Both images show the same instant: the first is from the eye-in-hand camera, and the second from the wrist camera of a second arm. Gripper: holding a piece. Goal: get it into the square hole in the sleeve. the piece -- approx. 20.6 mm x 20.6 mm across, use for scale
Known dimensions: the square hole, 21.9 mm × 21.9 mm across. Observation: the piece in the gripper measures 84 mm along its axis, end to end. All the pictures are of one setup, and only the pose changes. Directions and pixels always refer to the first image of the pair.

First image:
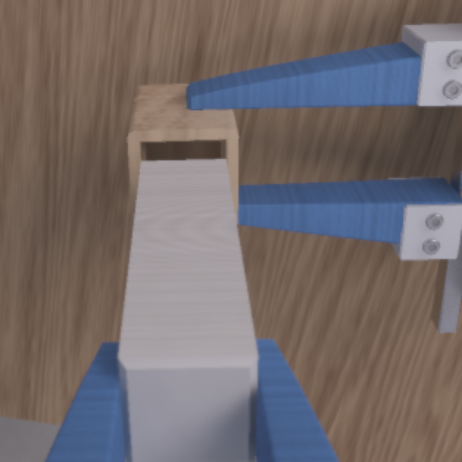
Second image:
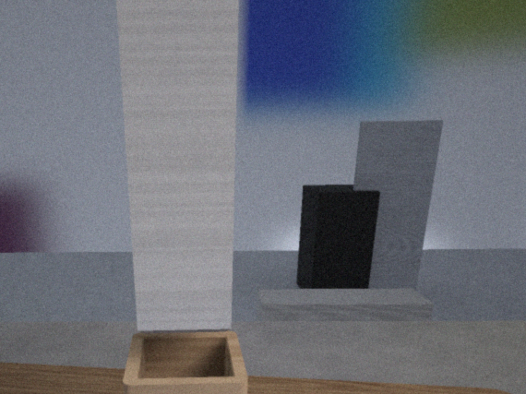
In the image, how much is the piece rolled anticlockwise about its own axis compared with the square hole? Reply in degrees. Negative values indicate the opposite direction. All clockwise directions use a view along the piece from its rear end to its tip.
0
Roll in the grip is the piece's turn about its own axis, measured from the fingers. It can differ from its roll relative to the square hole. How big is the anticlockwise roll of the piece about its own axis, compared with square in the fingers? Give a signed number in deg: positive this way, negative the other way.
0
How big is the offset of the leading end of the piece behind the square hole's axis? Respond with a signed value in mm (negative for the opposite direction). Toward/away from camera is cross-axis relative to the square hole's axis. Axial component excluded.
0.0
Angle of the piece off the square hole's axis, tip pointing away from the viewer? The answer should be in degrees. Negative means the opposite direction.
0
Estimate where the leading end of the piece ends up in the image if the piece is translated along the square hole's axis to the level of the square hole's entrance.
(184, 181)
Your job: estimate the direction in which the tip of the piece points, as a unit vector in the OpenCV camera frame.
[0.01, -0.44, 0.90]

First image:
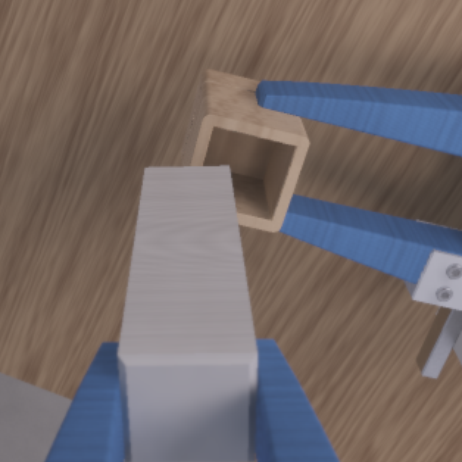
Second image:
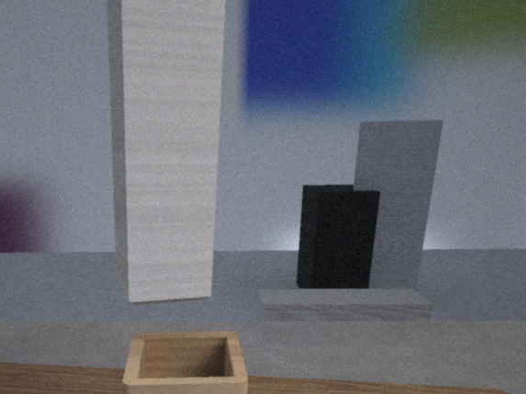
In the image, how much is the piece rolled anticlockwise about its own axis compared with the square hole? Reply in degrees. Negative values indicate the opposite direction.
15
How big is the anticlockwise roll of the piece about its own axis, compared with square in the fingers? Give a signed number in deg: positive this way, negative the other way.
0
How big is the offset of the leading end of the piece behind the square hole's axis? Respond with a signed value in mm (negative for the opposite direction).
1.4
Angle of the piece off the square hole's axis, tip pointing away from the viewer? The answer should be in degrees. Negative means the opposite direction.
2
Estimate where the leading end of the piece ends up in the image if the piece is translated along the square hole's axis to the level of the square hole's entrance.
(188, 183)
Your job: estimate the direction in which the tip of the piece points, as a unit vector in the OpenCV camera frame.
[0.02, -0.42, 0.91]
